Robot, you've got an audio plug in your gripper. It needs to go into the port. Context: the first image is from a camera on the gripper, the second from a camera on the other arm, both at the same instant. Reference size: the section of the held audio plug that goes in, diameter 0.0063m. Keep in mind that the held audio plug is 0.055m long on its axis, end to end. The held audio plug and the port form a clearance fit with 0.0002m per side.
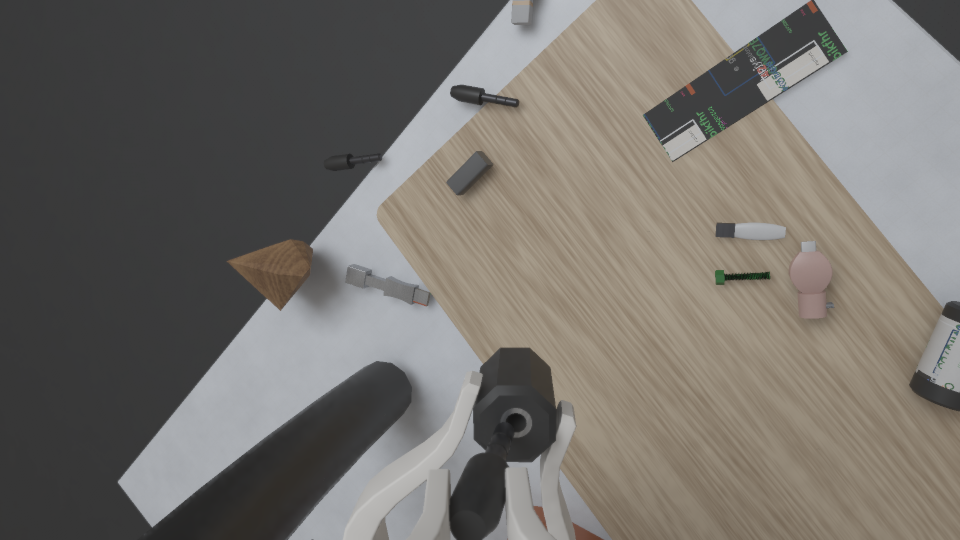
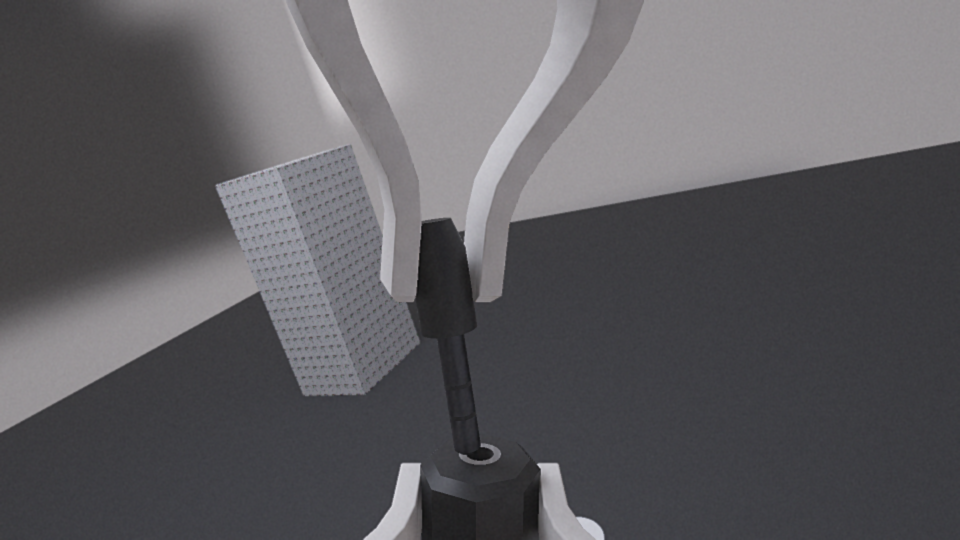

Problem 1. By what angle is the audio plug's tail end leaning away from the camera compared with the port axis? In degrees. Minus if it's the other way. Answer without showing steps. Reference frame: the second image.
+1.5
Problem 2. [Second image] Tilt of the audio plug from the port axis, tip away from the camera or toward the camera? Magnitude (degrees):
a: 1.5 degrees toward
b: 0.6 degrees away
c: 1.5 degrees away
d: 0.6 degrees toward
a
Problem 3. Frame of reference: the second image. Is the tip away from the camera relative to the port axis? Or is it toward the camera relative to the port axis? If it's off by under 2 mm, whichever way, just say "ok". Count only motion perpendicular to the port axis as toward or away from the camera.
toward
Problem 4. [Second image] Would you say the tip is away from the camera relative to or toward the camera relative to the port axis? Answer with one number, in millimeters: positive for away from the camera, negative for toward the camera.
-3
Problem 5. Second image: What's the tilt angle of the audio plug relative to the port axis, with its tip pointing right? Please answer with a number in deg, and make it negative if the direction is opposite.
+8.2
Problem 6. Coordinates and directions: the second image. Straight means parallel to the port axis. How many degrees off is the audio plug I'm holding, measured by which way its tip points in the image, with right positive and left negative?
8.2°
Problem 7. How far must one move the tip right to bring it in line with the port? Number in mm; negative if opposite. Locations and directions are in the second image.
+3
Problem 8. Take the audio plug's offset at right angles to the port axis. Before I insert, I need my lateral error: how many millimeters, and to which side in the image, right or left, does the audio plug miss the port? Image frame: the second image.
3 mm, left
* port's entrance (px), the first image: x=516, y=422
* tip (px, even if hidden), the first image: x=505, y=430
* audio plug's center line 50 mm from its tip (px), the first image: x=472, y=515
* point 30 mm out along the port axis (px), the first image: x=515, y=473
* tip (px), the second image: x=468, y=450
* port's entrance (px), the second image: x=479, y=453
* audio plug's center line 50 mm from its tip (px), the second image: x=435, y=243
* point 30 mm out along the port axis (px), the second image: x=480, y=335
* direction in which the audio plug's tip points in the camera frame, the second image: [0.14, 0.97, 0.18]
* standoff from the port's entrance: 2 mm
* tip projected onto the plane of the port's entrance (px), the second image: x=468, y=459
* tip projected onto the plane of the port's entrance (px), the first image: x=505, y=427
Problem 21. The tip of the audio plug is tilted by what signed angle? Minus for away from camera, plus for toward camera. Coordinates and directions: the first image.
-3.7°
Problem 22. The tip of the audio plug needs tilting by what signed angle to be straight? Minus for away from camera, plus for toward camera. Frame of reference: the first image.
+3.7°
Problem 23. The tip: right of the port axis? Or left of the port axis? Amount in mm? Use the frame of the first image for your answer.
left, 3 mm
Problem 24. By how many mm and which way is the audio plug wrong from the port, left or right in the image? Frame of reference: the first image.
3 mm left
